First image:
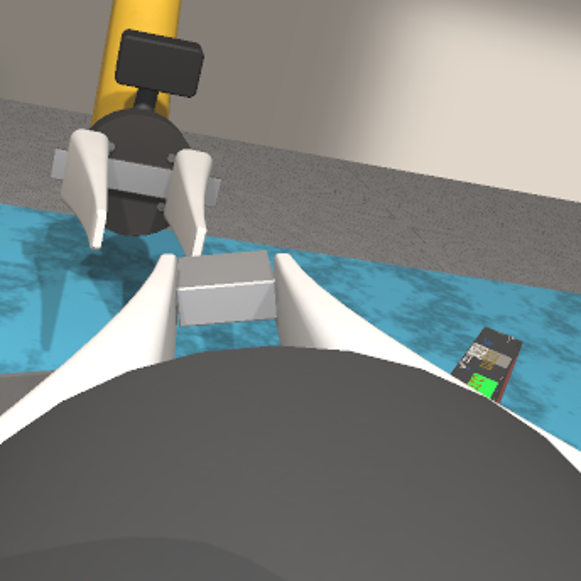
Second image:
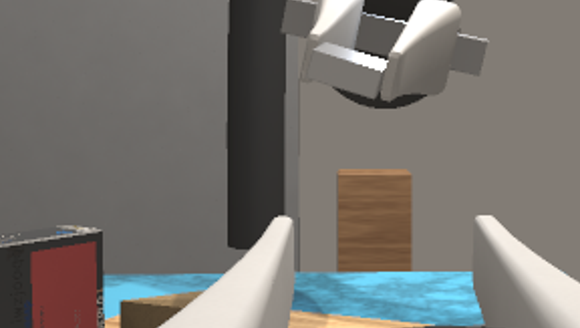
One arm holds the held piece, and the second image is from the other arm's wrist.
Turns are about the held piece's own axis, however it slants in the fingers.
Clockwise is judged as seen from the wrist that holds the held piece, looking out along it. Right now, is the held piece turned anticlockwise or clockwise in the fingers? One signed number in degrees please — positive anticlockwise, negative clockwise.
+5

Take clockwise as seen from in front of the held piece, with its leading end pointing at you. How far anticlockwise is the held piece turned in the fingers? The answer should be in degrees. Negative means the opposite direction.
-5

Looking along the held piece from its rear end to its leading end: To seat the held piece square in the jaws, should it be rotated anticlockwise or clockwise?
clockwise

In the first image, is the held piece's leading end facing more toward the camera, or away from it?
away
